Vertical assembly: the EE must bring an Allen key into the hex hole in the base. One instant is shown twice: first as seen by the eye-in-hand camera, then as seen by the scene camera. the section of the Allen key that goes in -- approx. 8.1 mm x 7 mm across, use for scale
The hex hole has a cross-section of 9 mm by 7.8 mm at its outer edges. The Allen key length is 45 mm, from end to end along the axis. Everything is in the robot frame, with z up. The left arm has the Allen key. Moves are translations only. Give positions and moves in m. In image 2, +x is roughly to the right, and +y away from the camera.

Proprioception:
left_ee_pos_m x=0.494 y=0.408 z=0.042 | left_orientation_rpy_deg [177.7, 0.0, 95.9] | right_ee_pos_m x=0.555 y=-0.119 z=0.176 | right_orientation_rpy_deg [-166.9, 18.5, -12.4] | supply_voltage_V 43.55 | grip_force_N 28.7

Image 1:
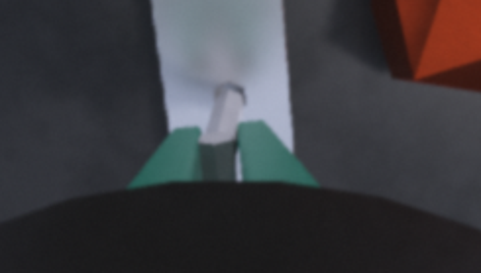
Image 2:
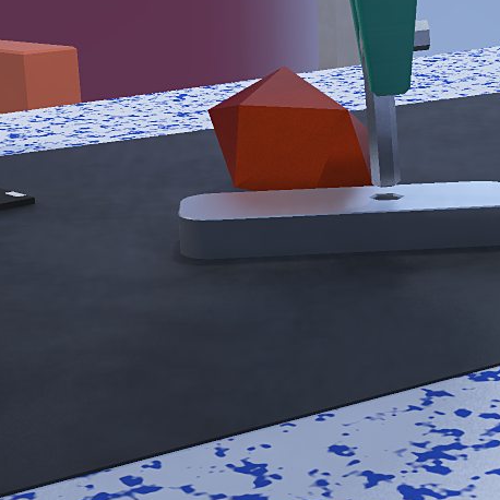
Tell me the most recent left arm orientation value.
[177.7, 0.0, 95.9]
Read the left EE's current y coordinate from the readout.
0.408 m
